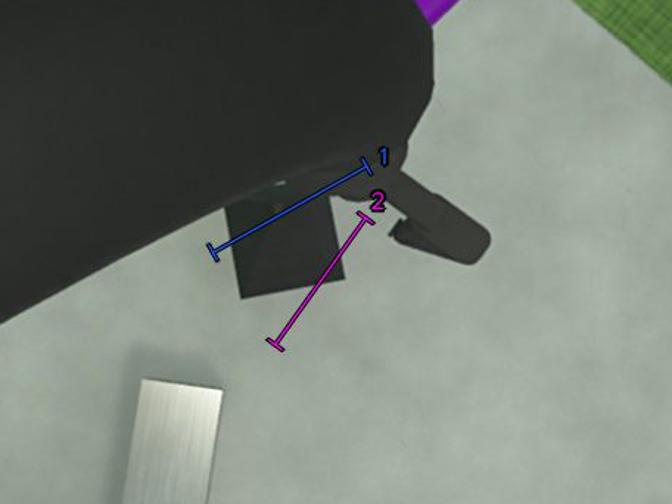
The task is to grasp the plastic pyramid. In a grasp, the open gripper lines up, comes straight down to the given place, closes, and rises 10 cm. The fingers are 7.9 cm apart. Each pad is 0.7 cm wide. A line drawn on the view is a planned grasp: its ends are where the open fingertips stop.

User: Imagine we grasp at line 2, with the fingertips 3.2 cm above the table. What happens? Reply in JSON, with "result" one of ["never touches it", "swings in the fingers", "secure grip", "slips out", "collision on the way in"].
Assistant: {"result": "slips out"}
